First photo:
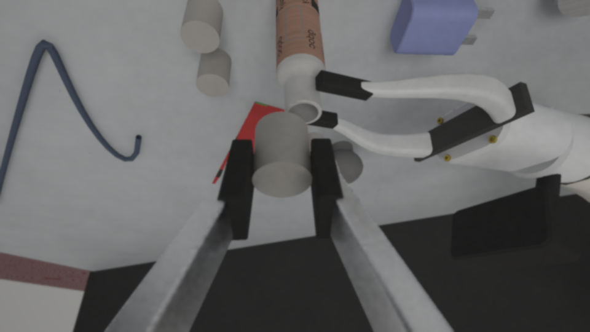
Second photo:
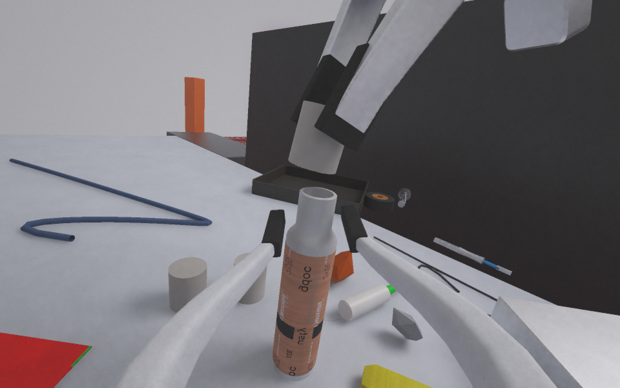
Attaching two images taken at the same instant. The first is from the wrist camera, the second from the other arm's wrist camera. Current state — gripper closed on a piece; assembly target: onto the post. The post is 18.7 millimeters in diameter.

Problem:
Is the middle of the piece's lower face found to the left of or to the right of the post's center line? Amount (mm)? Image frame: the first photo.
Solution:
11 mm left
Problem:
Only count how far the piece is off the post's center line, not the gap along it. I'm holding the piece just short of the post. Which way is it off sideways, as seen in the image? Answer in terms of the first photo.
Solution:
Left.
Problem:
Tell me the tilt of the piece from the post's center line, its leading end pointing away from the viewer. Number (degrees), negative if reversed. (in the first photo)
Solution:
9
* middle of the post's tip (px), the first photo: (303, 113)
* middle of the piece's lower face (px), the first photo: (281, 131)
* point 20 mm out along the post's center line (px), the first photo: (305, 146)
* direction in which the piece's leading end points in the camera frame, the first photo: [-0.04, -0.77, 0.63]
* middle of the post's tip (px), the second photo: (318, 192)
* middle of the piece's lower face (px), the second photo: (311, 166)
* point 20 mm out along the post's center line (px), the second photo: (324, 152)
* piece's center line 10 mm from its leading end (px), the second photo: (317, 147)
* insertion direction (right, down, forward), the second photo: [-0.12, 0.94, 0.30]
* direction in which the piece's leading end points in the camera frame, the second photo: [-0.27, 0.93, 0.24]
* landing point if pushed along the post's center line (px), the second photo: (309, 185)
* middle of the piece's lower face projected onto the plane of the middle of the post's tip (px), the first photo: (281, 114)
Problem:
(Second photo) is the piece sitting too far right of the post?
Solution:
no
